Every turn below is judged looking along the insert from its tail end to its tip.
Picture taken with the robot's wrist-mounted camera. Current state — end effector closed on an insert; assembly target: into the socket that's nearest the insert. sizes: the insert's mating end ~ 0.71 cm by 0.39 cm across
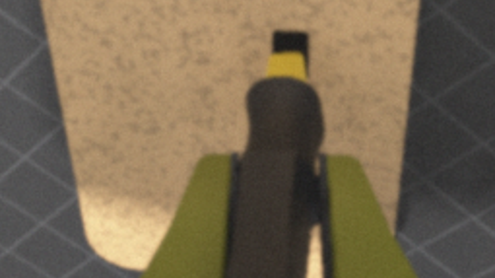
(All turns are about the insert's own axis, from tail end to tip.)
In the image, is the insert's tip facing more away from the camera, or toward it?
away
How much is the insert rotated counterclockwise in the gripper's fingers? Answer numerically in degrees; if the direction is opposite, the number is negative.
8
